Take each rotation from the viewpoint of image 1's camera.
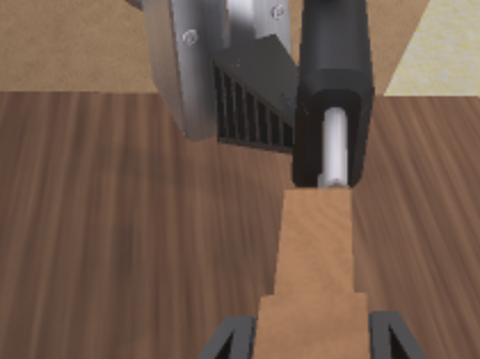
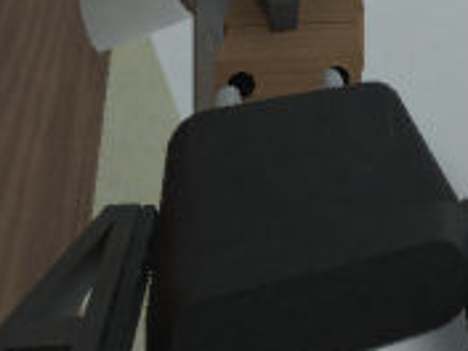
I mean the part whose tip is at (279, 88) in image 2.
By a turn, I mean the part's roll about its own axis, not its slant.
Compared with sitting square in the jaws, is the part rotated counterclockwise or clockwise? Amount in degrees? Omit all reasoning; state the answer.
5° clockwise
